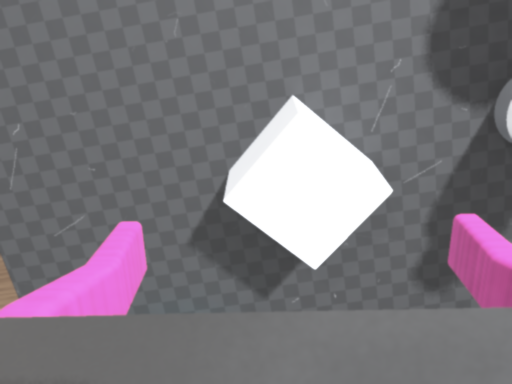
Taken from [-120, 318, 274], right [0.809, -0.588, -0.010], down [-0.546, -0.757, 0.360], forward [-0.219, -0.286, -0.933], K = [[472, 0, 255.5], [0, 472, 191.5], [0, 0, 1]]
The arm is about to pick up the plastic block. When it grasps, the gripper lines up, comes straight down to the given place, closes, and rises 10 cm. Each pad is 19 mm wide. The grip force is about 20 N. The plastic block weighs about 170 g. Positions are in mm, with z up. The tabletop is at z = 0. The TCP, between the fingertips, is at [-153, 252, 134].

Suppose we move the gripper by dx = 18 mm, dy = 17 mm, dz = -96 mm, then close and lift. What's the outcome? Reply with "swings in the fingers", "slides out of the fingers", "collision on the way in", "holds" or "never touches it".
slides out of the fingers
